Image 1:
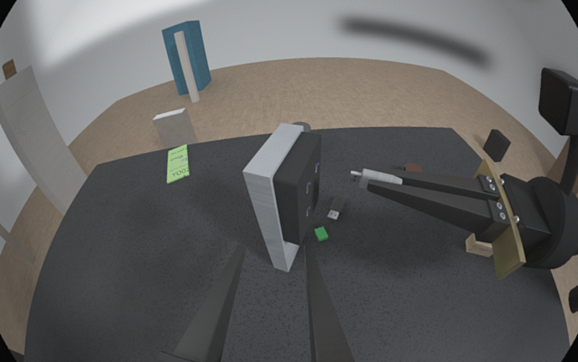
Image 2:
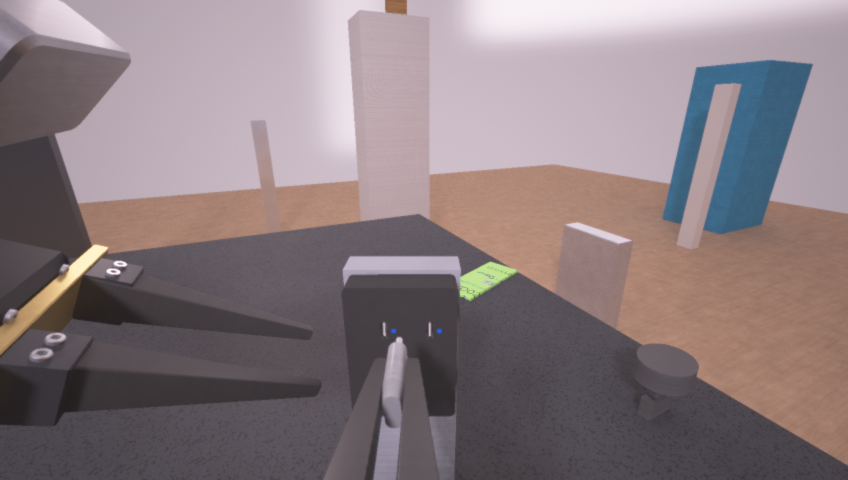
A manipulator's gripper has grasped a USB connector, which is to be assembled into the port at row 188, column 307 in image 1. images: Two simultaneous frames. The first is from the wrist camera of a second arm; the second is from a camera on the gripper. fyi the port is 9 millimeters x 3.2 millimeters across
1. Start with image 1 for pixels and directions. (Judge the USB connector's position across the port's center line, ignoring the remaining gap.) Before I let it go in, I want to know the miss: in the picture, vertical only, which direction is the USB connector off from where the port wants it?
Up
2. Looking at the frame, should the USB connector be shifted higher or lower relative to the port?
Lower
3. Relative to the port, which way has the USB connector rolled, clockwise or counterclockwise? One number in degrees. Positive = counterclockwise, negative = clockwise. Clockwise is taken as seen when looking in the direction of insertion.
4
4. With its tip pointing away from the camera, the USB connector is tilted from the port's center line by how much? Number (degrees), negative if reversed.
0
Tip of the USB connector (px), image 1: (350,175)
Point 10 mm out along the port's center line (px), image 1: (322,191)
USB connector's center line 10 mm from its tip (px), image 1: (365,179)
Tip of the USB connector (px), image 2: (400,346)
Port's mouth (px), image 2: (384,330)
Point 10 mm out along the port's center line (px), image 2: (381,344)
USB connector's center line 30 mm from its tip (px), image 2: (393,406)
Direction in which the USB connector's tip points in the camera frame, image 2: [0.01, -0.34, 0.94]
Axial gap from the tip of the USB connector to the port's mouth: 2.50 cm
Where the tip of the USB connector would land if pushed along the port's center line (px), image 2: (404,311)
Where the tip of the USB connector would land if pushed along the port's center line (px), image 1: (311,167)
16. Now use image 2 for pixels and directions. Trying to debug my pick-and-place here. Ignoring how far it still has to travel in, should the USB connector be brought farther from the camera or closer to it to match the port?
Farther
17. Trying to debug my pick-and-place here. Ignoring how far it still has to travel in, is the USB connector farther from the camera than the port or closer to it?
Closer
